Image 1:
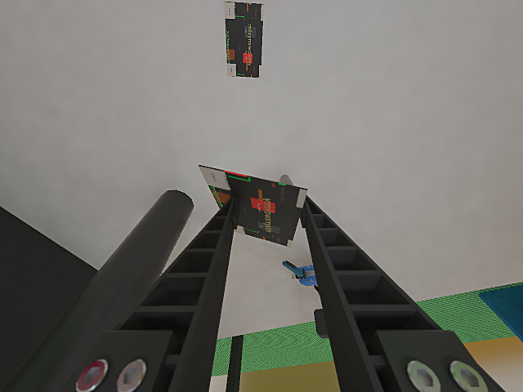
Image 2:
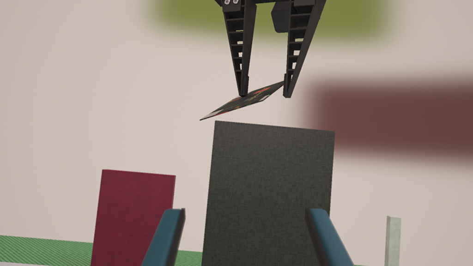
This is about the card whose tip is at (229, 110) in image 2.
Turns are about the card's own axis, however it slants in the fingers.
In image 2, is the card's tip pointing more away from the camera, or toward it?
Toward
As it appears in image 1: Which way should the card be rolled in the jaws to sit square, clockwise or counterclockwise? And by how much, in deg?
18 degrees counterclockwise
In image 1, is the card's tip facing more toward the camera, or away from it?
Away
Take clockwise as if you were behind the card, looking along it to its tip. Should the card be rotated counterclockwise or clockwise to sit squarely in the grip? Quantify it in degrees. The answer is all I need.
18 degrees counterclockwise
